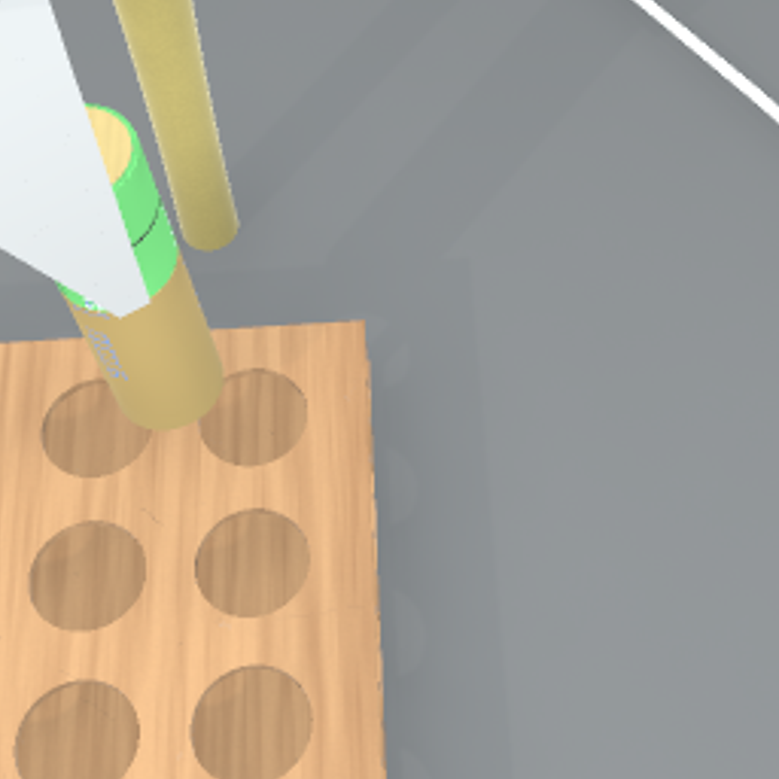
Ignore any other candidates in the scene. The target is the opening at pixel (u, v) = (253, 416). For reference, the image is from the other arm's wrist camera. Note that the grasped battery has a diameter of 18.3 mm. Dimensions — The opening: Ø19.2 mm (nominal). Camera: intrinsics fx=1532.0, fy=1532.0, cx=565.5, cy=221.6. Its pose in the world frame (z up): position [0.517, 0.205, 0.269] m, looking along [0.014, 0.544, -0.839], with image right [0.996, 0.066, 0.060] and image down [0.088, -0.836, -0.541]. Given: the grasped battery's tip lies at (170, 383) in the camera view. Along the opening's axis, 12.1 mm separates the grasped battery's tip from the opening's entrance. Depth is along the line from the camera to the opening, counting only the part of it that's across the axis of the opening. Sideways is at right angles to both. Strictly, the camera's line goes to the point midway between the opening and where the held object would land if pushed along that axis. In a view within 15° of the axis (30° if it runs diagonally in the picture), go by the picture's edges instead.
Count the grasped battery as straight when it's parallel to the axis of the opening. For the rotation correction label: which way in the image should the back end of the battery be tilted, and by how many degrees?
Right, 2°

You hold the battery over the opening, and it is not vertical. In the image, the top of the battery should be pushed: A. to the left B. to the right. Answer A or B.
B

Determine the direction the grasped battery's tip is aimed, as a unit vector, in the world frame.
[0.06, -0.02, -1.00]

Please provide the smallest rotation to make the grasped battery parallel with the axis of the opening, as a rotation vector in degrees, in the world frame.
[1, 3, 0]

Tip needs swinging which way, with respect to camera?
Away from the camera.

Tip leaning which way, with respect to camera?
Toward the camera.

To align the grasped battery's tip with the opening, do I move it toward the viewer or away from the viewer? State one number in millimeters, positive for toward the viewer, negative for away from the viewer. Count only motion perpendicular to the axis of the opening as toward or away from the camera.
4.8

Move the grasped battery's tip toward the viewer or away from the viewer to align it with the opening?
Toward

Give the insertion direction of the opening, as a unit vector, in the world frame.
[0.00, 0.00, -1.00]

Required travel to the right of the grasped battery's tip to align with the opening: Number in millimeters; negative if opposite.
11.7

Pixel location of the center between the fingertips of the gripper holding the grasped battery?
(97, 228)

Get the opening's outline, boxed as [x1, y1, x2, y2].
[198, 368, 307, 466]

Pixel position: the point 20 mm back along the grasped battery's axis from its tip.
(144, 323)

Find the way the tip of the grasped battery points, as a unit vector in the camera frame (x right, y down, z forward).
[0.00, 0.56, 0.83]

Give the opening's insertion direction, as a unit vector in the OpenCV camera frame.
[-0.06, 0.54, 0.84]

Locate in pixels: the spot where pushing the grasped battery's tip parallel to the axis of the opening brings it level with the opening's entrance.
(181, 414)
